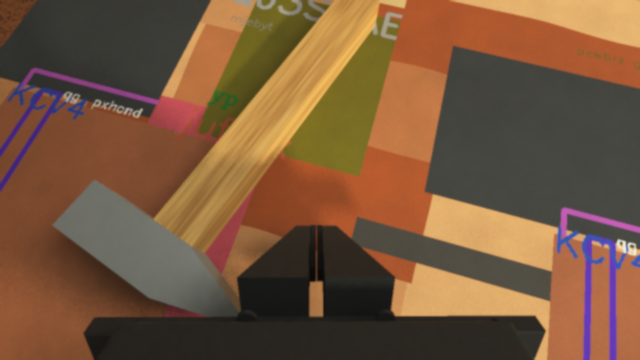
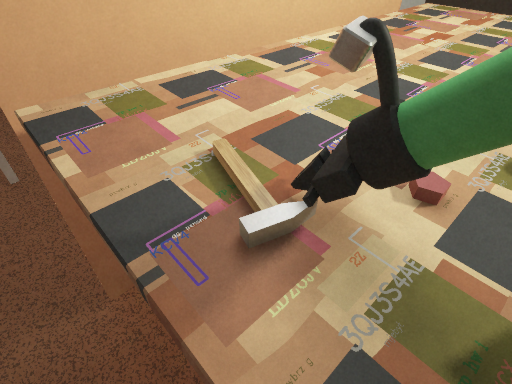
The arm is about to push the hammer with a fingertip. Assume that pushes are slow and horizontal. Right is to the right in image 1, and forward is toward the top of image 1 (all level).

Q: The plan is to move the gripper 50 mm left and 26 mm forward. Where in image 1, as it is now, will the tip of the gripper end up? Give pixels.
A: (195, 168)

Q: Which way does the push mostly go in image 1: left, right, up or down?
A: left

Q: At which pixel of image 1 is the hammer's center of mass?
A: (169, 236)

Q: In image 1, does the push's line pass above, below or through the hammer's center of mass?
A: Above it

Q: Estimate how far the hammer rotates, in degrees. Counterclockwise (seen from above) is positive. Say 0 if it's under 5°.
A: 33
